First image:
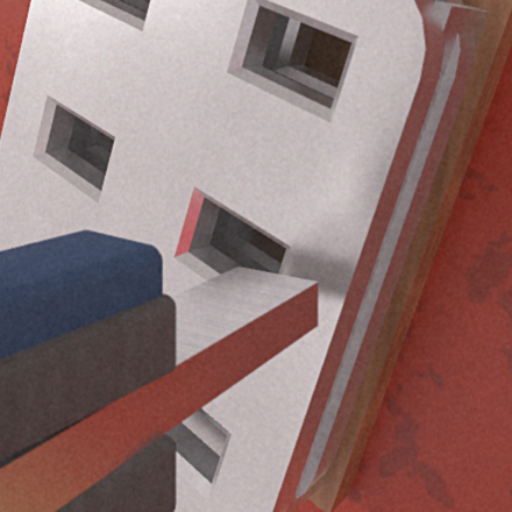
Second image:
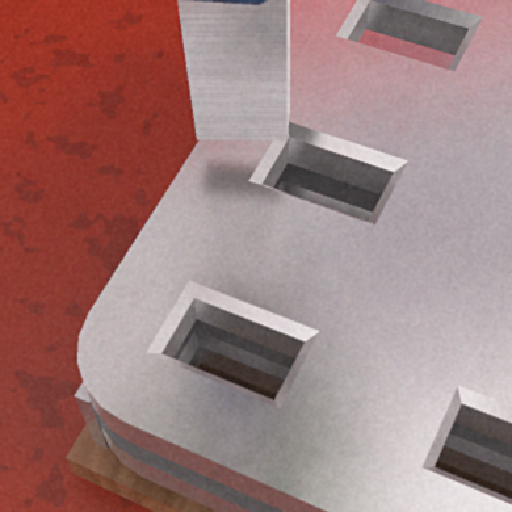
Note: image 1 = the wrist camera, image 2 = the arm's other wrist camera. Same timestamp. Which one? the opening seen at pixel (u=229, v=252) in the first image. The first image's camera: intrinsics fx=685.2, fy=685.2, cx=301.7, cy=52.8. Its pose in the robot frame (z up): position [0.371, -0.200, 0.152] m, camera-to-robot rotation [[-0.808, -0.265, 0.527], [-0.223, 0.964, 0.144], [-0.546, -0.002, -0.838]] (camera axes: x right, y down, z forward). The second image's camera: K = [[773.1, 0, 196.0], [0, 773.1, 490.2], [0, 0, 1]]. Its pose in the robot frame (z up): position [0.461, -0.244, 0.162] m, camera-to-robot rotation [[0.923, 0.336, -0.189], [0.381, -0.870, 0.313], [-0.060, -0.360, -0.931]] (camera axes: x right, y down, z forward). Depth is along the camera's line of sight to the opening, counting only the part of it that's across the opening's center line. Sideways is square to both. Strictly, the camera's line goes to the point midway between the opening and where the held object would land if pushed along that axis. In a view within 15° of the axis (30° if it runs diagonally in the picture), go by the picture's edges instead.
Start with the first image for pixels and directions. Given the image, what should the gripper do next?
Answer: Swing the held workpiece's rear end 2.6° away from the viewer, pivoting on its tip. Twist it 19.9° clockwise, as seen from its rear end. Shift the held workpiece 0.0097 m toward the top of the picture and 0.0121 m away from the viewer. Then push it straight in.
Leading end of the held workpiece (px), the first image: (276, 295)
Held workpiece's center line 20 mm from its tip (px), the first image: (198, 339)
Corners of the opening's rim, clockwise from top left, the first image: (198, 198), (281, 250), (262, 310), (182, 254)
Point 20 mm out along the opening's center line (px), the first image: (148, 283)
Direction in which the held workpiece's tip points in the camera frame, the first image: [0.50, 0.00, 0.86]
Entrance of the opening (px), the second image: (328, 171)
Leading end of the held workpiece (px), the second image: (243, 124)
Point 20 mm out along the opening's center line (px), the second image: (341, 72)
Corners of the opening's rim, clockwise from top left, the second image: (289, 129), (395, 164), (369, 214), (261, 177)
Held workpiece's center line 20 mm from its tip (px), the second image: (236, 15)
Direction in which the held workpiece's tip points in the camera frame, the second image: [0.11, 0.36, 0.93]
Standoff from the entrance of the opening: 0.0065 m
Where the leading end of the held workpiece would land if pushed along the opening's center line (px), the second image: (243, 153)
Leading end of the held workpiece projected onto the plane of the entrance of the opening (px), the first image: (298, 284)
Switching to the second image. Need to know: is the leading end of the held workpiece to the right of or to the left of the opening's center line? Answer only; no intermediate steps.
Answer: Left
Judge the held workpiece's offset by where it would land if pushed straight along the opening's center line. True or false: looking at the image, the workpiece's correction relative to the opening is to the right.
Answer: True
